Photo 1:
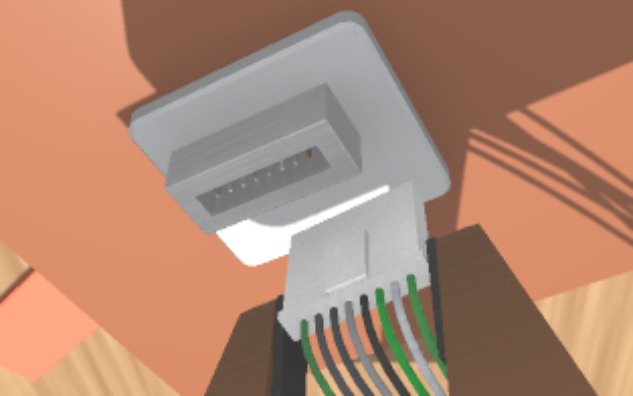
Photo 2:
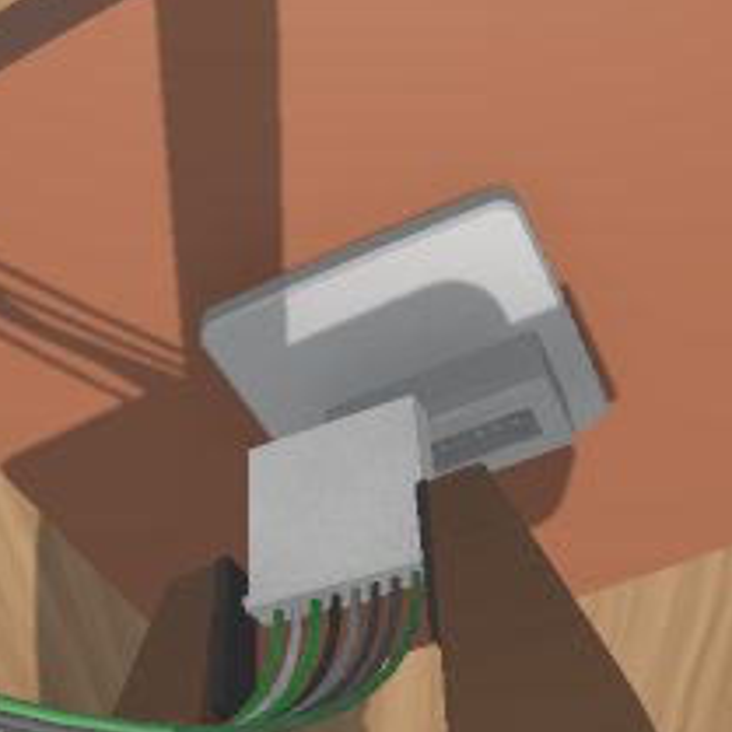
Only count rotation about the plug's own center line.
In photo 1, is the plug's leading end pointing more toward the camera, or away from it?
away
